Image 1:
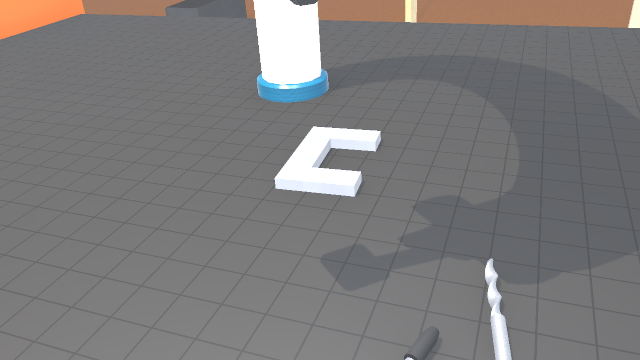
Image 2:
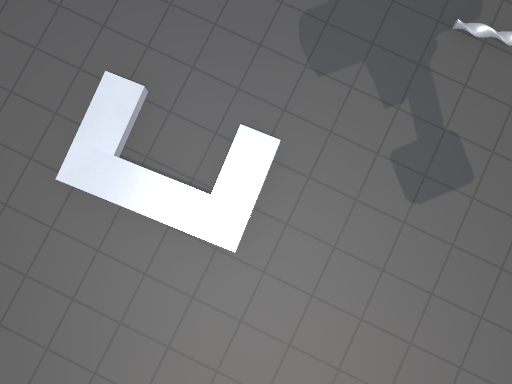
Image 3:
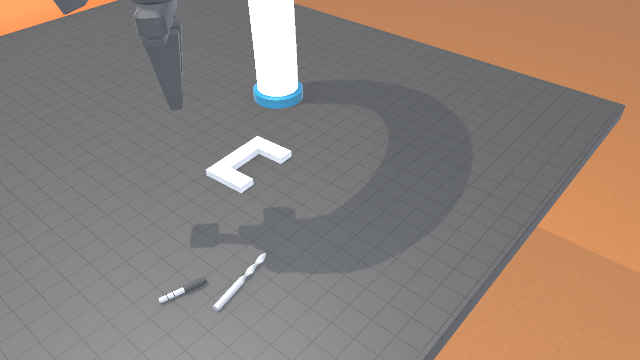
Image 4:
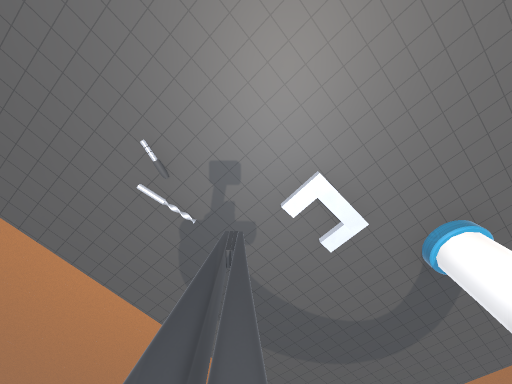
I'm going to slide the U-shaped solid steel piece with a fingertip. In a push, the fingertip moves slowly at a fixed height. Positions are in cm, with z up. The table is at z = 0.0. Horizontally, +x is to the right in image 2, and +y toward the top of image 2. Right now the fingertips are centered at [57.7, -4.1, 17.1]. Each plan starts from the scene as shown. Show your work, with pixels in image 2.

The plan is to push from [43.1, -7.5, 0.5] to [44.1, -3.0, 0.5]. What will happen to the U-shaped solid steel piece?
Center of mass: [165, 171]
Path: [141, 257] to [160, 180]
Looking along the push, its line passes 0.2 cm left of the center of mass.
That leaves almost no lever to turn it.
Answer: It slides along with almost no turn.

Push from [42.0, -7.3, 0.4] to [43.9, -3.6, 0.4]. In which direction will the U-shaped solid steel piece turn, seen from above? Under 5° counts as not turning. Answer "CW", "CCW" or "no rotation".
Center of mass: [165, 171]
Path: [123, 252] to [157, 189]
Looking along the push, its line passes 0.1 cm right of the center of mass.
That leaves almost no lever to turn it.
Answer: no rotation
